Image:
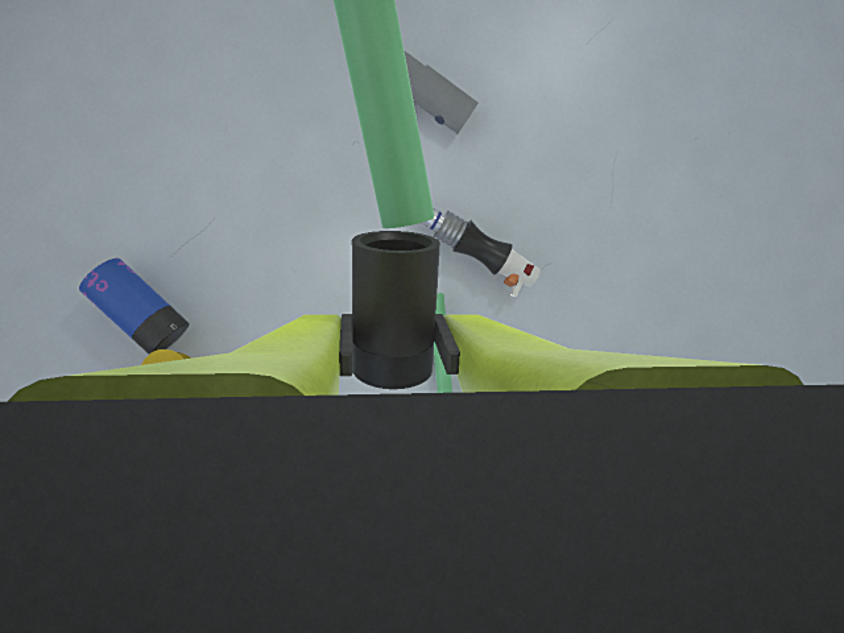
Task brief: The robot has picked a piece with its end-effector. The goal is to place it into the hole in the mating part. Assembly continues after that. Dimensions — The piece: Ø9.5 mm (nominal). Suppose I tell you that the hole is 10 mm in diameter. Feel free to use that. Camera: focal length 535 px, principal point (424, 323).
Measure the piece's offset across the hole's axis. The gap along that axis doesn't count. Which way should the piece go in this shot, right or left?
It should go left.
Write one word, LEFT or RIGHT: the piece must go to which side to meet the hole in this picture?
LEFT
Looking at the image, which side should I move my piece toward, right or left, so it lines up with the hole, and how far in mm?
Left, 2 mm
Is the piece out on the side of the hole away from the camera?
Yes
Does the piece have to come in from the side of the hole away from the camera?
Yes
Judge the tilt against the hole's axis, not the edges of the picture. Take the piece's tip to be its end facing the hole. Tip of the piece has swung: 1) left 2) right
2
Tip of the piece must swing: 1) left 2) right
1
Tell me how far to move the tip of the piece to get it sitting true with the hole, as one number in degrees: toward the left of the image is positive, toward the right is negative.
13.5°
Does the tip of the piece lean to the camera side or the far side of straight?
It leans to the camera side, by 5.0°.
